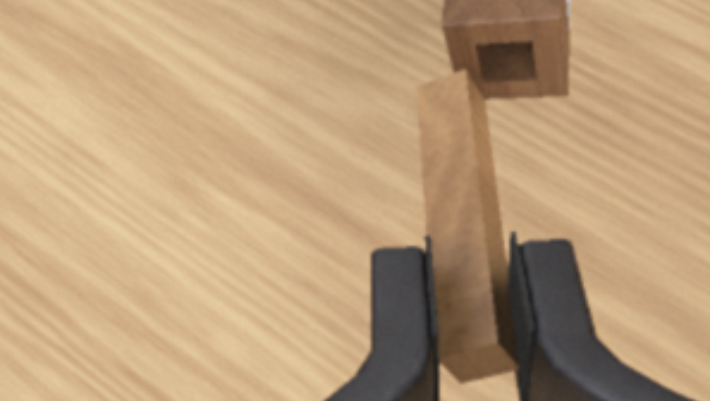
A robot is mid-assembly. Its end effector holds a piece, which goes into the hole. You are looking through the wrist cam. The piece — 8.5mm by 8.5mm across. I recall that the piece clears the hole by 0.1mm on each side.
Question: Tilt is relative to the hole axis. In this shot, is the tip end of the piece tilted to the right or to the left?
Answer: It's tilted to the left.

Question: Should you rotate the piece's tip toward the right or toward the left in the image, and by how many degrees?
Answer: Toward the right, 9.5°

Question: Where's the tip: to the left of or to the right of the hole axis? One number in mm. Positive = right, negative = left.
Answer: -8.2

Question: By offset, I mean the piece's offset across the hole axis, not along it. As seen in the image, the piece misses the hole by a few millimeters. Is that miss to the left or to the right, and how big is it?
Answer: To the left, 8.2 mm

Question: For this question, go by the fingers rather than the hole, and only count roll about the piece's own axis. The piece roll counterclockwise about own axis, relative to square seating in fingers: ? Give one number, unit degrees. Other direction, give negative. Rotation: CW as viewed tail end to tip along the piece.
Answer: 24.2

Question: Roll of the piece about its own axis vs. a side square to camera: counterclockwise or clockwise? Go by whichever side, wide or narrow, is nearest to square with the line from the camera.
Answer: counterclockwise

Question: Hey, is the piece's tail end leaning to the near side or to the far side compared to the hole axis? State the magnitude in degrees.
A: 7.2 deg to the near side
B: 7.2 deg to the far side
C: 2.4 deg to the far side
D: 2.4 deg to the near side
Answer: D

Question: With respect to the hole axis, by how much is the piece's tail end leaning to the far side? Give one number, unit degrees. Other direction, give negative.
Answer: -2.4

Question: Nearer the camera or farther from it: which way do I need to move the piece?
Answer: Nearer the camera.

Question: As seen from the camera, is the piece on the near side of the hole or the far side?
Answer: far

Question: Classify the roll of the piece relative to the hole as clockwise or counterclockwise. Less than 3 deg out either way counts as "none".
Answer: counterclockwise

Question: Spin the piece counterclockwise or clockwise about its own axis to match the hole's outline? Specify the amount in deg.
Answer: 13.9 deg clockwise

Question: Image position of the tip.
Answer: (451, 94)

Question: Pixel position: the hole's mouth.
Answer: (506, 62)

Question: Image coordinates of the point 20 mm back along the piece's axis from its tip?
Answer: (461, 193)

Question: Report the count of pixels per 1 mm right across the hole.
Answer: 6.5

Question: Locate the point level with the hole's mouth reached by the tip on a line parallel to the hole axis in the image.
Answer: (452, 84)

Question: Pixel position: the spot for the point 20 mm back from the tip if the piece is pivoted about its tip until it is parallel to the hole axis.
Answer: (438, 196)
